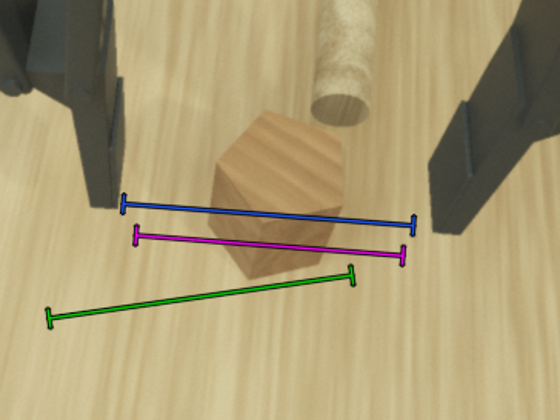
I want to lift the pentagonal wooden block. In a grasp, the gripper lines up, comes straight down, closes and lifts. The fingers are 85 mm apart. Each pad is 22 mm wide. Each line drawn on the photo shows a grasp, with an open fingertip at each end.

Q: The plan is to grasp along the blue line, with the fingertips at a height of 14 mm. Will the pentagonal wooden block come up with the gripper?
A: Yes
